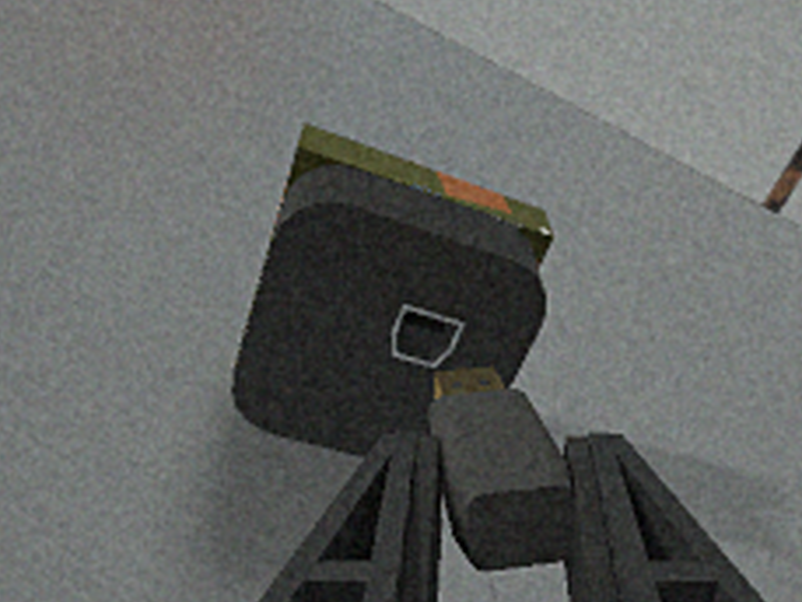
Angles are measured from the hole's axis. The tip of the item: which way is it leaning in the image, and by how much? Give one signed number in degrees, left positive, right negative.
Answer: 5.6°
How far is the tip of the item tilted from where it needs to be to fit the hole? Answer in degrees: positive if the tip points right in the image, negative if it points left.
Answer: -5.6°
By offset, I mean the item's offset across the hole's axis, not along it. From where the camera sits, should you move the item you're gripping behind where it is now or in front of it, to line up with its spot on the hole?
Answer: Behind
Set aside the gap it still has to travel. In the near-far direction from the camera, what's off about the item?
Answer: It's too near the camera.
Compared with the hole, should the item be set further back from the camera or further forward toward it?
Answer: Further back
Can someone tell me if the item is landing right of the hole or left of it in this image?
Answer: It's landing right of it.
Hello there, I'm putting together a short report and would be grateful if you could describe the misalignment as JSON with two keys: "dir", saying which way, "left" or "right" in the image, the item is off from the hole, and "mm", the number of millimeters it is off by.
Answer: {"dir": "right", "mm": 5.3}
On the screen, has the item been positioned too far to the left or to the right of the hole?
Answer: It has been positioned too far to the right.
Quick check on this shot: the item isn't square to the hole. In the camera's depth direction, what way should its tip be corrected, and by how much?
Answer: Toward the camera, 14.3°
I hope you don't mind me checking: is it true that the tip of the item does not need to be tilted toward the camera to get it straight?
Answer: No
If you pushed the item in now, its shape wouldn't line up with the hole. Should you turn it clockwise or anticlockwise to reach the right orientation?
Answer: Turn it clockwise.
